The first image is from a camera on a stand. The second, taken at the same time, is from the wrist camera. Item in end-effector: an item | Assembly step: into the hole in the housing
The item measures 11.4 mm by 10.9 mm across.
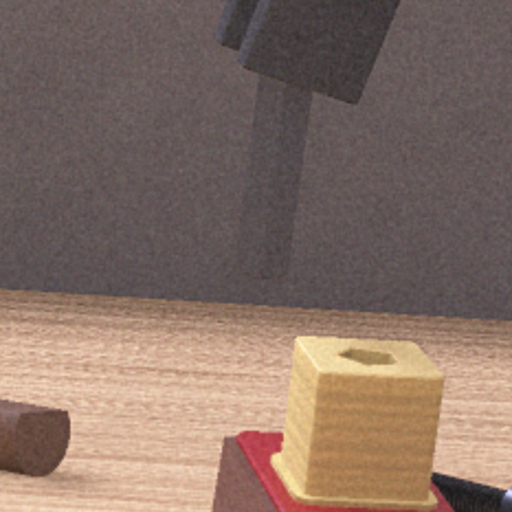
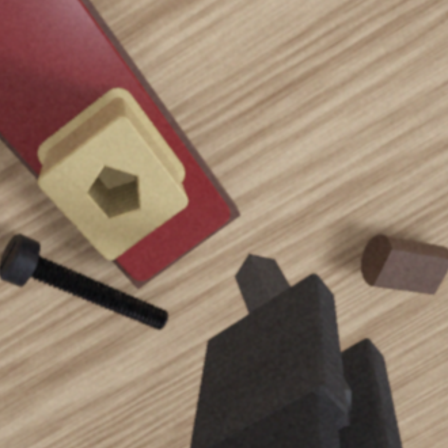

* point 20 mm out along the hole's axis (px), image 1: (381, 260)
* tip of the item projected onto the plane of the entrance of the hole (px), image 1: (256, 303)

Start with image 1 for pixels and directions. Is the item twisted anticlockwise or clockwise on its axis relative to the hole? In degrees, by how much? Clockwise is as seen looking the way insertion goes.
5° anticlockwise
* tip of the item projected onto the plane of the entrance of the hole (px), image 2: (251, 262)

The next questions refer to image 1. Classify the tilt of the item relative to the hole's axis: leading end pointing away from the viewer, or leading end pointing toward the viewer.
away
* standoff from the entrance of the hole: 7 mm

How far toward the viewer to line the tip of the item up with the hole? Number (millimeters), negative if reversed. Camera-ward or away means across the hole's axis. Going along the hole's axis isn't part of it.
30

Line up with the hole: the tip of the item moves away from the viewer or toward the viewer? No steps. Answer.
toward
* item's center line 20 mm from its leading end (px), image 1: (272, 181)
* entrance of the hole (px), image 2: (115, 193)

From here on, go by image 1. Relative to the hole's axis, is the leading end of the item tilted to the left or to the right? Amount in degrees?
1° left
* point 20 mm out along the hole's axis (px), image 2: (117, 221)
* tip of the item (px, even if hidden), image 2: (256, 273)
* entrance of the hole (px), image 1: (369, 356)
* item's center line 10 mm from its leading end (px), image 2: (263, 287)
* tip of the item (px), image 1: (260, 271)
